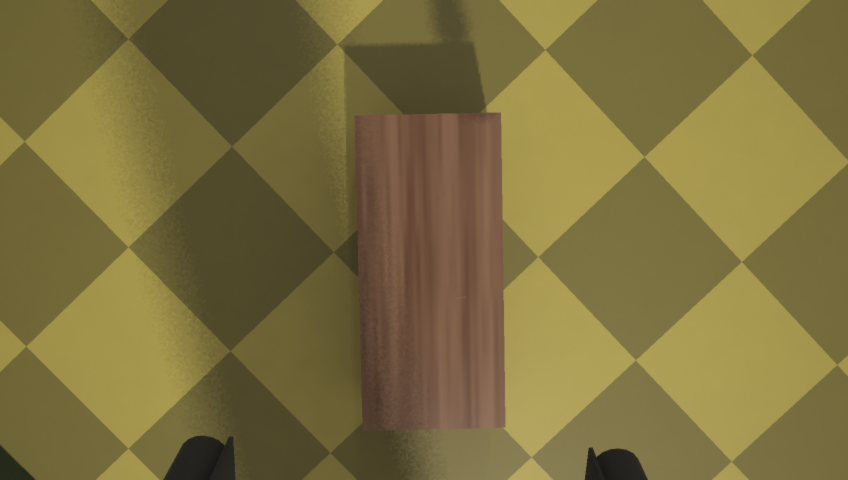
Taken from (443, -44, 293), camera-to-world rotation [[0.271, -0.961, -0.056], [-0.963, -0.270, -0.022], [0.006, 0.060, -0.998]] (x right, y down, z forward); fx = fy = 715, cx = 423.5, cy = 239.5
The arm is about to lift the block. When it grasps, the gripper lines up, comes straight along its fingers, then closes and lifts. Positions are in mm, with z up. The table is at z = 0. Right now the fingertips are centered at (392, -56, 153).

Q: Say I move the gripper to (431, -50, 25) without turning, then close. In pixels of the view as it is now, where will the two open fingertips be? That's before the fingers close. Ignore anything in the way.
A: (332, 229) and (519, 235)

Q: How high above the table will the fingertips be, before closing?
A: 25 mm

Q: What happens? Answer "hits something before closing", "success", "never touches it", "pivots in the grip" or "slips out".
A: success
